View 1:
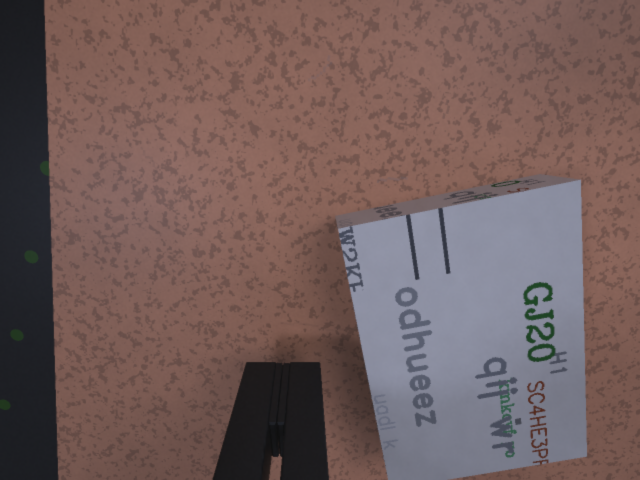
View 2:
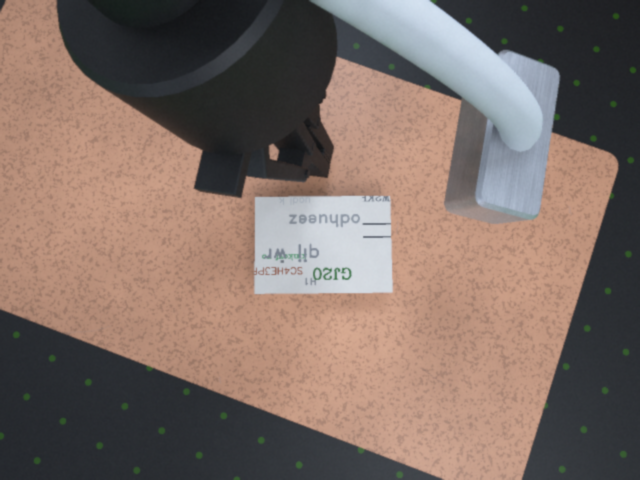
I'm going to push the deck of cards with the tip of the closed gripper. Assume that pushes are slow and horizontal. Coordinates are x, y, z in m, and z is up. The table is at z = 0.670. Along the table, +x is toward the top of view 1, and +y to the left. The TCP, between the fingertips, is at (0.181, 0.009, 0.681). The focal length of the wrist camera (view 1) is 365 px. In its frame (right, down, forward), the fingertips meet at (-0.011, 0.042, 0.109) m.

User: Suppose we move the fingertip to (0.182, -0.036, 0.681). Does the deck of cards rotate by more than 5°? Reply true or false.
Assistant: true

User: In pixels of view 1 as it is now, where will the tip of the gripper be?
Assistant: (435, 377)

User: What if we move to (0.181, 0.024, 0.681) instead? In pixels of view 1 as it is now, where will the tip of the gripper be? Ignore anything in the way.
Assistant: (234, 380)

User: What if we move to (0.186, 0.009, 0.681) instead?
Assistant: (283, 367)
